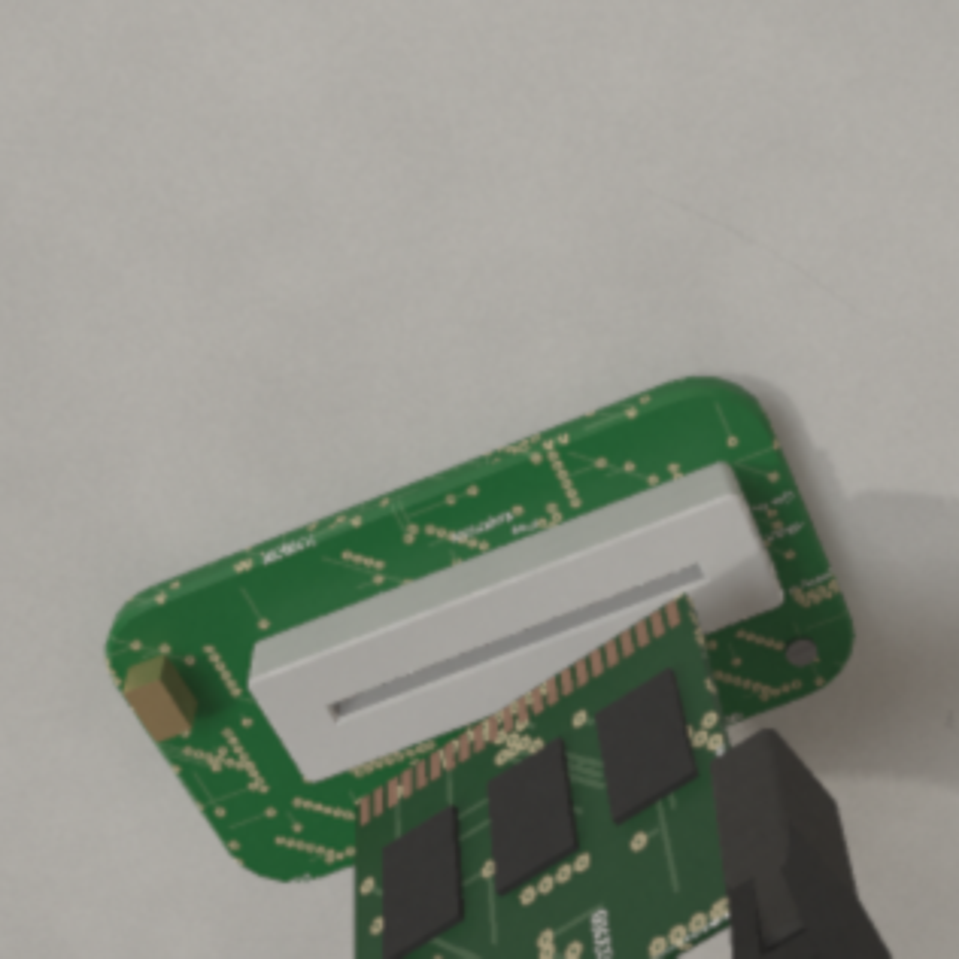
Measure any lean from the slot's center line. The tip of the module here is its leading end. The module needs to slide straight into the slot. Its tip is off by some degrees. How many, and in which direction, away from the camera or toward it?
4.5 degrees, toward the camera.
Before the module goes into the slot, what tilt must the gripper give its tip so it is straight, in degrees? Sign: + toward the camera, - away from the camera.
-4.5°
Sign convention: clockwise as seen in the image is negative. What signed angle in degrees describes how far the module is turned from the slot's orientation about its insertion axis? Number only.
14.8
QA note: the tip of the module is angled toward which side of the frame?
Left
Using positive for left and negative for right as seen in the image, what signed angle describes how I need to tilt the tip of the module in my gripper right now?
-1.6°
